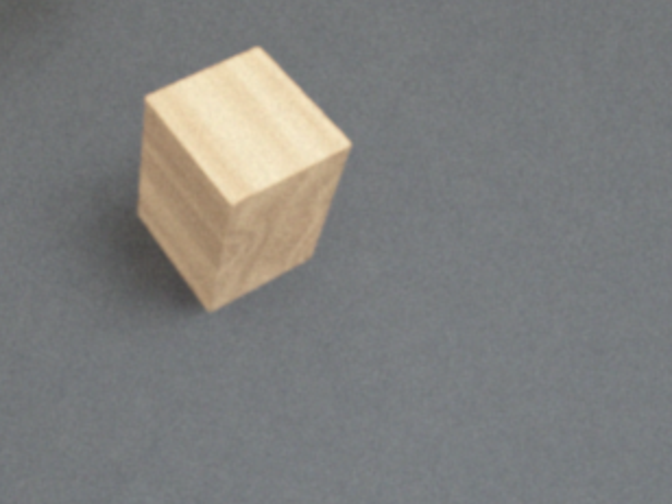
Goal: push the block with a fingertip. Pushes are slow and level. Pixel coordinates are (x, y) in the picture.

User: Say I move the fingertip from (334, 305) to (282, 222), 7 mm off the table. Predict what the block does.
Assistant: It slides, and turns counterclockwise by about 25° (seen from above).
